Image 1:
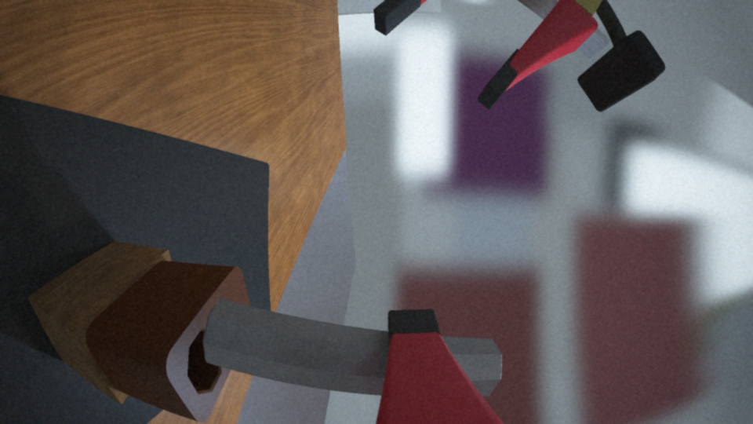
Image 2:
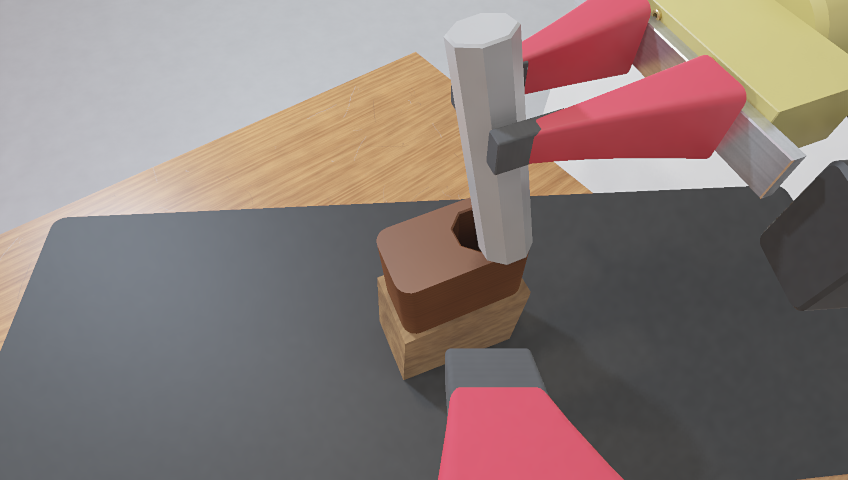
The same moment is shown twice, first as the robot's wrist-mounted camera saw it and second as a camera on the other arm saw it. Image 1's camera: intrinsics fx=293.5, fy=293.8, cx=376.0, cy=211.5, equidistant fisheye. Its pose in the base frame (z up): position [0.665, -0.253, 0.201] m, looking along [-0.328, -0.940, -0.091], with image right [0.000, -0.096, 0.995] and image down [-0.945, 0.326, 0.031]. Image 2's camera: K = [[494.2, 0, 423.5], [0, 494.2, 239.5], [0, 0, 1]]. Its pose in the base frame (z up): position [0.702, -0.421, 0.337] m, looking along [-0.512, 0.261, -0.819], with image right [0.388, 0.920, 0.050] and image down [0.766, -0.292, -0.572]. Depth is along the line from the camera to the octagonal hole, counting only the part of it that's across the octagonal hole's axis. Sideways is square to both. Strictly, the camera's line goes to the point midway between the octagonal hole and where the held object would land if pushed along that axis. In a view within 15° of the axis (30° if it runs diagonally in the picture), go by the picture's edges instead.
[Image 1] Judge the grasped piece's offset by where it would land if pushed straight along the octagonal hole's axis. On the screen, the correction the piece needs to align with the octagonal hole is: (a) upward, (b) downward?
(b) downward

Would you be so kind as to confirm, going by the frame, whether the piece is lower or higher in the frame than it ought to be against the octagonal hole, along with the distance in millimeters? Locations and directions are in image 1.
Higher, 13.6 mm

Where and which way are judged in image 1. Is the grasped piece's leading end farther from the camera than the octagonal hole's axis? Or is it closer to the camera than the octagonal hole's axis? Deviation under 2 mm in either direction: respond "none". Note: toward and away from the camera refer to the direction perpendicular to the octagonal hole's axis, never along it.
Closer

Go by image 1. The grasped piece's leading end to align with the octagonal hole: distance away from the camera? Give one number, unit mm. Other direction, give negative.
18.9

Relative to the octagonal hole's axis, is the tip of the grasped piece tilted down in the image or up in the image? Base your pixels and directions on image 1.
Up

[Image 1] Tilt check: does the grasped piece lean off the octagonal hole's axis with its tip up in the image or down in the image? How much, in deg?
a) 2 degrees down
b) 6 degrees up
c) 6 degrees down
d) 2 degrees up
b

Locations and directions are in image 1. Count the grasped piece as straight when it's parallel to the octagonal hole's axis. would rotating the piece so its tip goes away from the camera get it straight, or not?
yes

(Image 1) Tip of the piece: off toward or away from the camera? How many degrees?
Toward, 13°
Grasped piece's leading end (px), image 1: [214, 330]
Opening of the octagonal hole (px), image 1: [206, 361]
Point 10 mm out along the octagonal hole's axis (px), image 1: [225, 365]
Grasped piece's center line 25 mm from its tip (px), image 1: [277, 346]
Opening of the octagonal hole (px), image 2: [479, 228]
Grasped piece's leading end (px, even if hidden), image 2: [505, 245]
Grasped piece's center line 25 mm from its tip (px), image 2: [501, 209]
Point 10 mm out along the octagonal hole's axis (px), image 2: [480, 217]
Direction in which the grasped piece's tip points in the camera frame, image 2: [0.19, 0.68, 0.71]
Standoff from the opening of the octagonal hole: 14.0 mm
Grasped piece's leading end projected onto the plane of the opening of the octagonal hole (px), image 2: [502, 259]
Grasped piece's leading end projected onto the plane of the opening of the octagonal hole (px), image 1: [186, 325]

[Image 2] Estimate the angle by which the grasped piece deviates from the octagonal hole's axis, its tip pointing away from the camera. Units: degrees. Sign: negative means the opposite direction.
-9

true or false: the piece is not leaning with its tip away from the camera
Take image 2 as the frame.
true

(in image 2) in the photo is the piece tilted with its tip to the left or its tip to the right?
right

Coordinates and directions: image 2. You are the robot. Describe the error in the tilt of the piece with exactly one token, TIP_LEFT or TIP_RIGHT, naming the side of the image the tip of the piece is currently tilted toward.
TIP_RIGHT
